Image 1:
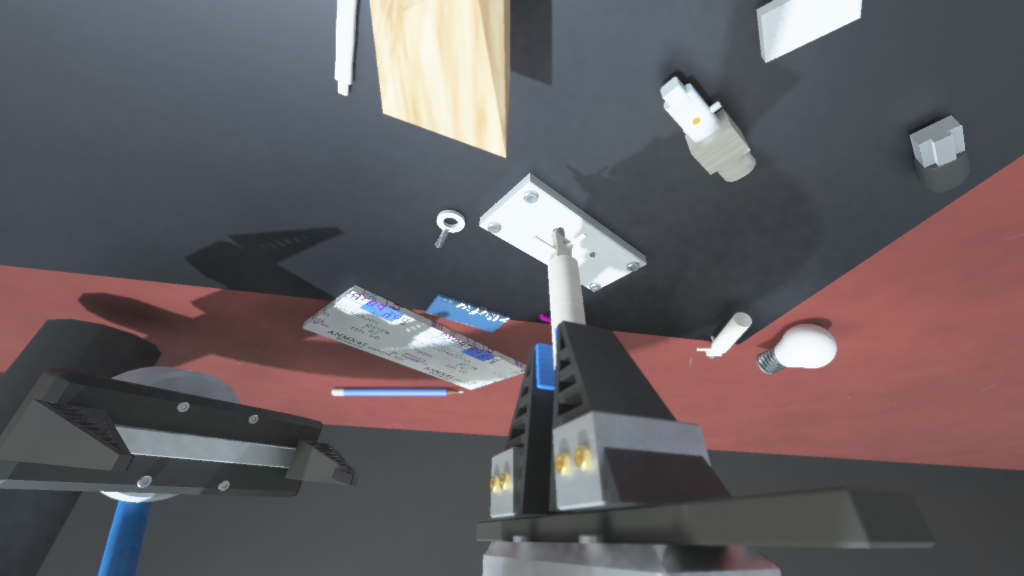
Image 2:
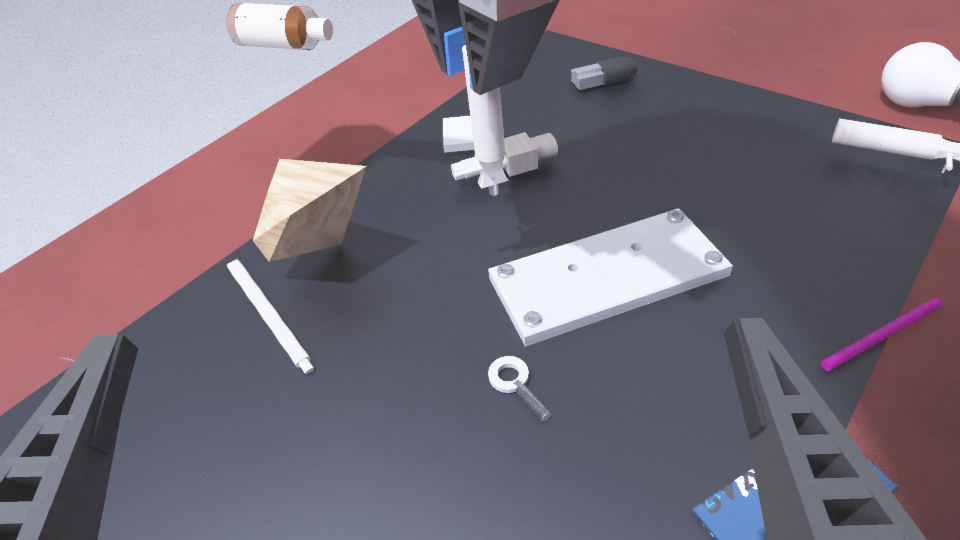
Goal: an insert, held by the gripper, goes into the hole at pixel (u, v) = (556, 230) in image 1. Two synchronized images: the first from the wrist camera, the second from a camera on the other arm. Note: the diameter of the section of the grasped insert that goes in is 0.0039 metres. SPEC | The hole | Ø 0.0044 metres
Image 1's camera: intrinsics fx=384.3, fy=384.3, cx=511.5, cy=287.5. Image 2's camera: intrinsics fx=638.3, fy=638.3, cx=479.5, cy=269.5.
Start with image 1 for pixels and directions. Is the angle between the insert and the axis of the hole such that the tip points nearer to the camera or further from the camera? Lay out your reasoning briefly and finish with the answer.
Tip at (559, 230)
30 mm back along its center line: (565, 292)
If it were straight, that would be at (562, 293)
The difference has a component of 1.6 px nearer to the camera
At about 1.56 px/mm, that's 1.6 / 1.56 = 1.0 mm
Its tail end leans asin(1.0 / 30) = 2° that way, so its tip points further from the camera
=> further
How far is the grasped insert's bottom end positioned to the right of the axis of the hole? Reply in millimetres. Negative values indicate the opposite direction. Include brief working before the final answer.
Tip at (559, 230), hole at (556, 230)
Gap along the axis ≈ 29.7 mm
Pushed straight in, it lands at (557, 179)
Its miss has a component of 2.7 px to the right
Scale that way ≈ 2.13 px/mm
Offset = 2.7 / 2.13 = 1.3 mm
=> 1.3
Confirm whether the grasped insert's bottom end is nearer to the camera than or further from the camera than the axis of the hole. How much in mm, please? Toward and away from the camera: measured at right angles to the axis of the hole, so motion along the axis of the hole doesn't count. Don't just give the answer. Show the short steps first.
Image 1: tip at (559, 230), hole at (556, 230)
Image 2: tip at (494, 192), hole at (573, 267)
Let g be the gap along the axis, d the offset away from image 1's camera, and s the offset to the right in image 1
s ≈ 1.3 mm
In image 1 it looks -0.1 mm out along the axis: 0.74 g + 0.67 d = -0.1
In image 2 it looks -31.2 mm across the axis (right is positive): 0.96 d + 0.27 s = -31.2
Solving: g = 29.6 mm, d = -32.9 mm
=> nearer, 32.9 mm
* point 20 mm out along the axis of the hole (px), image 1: (558, 261)
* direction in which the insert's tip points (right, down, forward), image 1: [0.01, -0.81, 0.59]
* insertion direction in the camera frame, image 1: [0.04, -0.83, 0.56]
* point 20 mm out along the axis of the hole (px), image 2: (574, 230)
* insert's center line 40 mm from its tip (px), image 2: (484, 98)
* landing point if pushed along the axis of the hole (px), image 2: (498, 247)
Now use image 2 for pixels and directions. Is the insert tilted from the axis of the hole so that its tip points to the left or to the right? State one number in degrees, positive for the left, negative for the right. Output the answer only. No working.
-1
